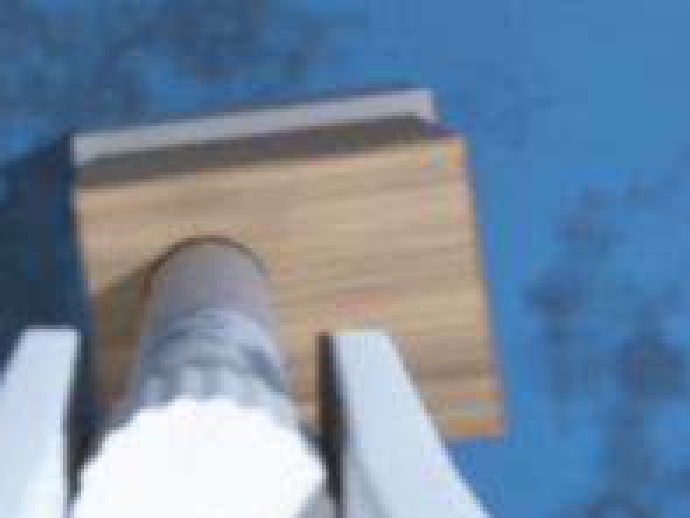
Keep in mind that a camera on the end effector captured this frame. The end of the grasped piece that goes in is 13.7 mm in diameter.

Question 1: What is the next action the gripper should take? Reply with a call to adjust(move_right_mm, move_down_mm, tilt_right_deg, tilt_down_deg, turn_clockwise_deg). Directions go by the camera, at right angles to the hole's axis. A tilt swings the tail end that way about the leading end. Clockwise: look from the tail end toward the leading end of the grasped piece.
adjust(-0.2, 0.2, 0, 0, 0)
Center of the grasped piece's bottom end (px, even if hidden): (209, 301)
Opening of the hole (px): (207, 298)
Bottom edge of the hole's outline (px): (207, 362)
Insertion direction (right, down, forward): [0.03, 0.04, 1.00]
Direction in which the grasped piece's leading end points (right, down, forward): [0.04, 0.03, 1.00]

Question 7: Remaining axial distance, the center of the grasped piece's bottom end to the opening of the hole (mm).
Can't tell exactly when looking along the axis: about 0 to 17 mm. A side view would settle it.
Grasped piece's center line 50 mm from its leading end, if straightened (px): (211, 383)
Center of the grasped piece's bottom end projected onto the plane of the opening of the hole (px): (209, 296)
